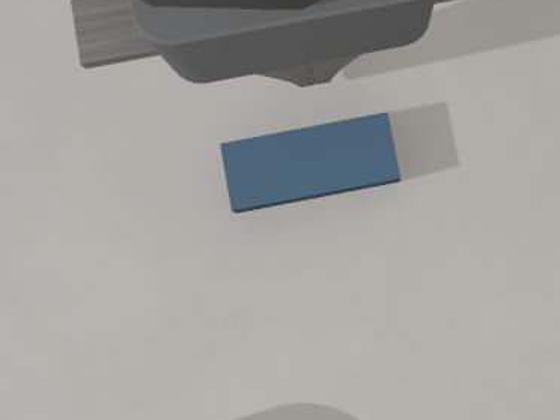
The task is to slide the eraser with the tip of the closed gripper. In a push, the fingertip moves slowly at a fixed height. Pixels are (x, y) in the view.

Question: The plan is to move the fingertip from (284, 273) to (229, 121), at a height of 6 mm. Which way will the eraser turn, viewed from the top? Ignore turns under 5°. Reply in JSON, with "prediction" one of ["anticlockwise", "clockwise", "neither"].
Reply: {"prediction": "clockwise"}
